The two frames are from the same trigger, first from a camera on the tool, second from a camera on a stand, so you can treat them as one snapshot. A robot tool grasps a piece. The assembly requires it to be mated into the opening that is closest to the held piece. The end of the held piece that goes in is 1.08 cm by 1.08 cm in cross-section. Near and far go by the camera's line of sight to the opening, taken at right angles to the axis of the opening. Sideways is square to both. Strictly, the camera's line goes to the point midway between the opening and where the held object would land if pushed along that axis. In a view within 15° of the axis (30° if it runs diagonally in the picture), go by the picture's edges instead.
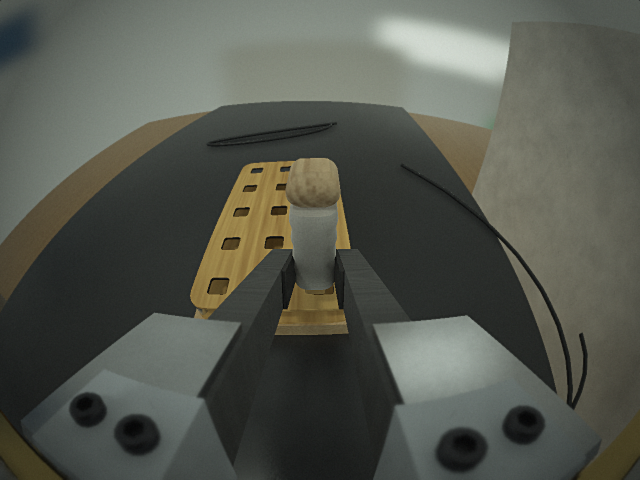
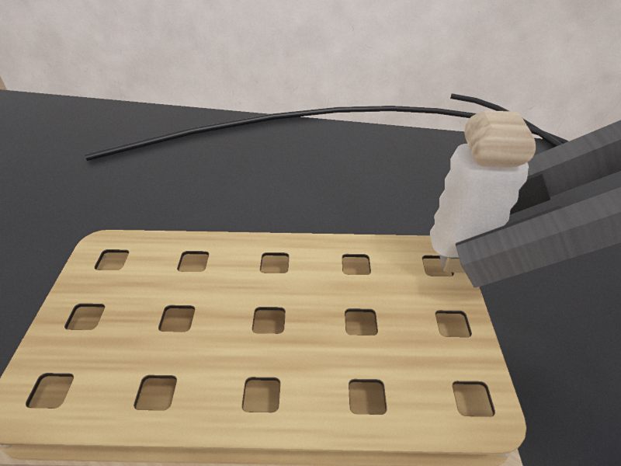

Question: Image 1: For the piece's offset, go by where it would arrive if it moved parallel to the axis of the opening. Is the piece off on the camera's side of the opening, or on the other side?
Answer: the camera's side
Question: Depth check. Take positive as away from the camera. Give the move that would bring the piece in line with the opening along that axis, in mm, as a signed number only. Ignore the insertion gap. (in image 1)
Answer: +4.9
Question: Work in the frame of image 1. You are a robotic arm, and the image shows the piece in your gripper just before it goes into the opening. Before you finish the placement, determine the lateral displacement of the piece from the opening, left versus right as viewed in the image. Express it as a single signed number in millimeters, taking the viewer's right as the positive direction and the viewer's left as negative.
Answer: -3.9 mm
